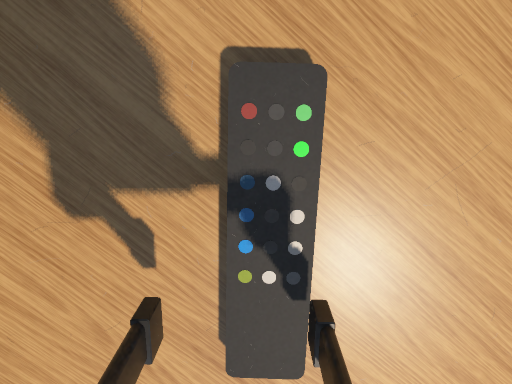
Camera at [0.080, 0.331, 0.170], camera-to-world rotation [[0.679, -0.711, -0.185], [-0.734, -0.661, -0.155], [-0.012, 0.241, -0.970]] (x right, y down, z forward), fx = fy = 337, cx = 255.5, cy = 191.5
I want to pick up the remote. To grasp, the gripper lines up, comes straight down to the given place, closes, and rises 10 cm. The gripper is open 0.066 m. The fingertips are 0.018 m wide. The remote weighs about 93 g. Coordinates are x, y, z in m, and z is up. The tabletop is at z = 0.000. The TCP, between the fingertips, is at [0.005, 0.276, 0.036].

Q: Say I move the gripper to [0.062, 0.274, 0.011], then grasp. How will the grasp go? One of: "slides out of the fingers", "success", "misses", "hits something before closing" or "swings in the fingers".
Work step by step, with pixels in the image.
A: Open fingertips: [252, 216] and [387, 218]
Their height above the table: 0.011 m
Way in: a finger hits the remote at [238, 198].
Answer: hits something before closing

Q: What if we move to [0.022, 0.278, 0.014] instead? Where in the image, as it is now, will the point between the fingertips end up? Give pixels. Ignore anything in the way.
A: [257, 268]
